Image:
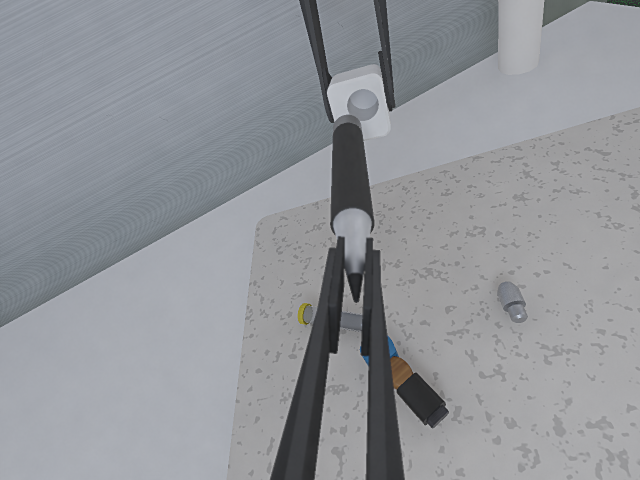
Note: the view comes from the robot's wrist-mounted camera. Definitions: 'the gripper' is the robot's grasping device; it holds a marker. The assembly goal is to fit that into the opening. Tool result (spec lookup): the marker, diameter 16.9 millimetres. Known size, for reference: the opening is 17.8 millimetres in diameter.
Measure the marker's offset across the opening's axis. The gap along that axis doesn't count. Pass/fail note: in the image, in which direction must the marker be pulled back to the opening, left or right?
Right

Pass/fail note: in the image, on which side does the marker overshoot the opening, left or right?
Left

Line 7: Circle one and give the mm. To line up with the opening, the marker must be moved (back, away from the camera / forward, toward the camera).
Forward, toward the camera, 13.9 mm

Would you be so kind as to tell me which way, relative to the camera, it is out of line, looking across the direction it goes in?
Away from the camera

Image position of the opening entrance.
(362, 105)

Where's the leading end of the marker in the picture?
(347, 128)

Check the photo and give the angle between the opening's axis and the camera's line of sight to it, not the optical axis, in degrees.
18 degrees

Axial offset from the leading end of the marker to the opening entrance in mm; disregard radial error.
0.8 mm

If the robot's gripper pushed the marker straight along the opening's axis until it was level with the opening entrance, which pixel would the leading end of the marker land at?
(347, 127)
